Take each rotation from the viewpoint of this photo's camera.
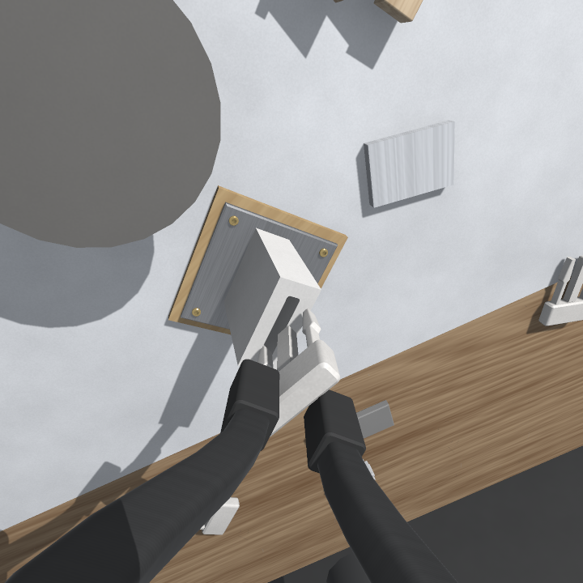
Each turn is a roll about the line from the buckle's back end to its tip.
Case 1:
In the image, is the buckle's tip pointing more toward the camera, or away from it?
Away
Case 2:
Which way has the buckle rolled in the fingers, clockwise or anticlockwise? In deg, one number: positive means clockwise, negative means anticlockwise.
+23
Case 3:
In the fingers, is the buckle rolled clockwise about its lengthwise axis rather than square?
Yes
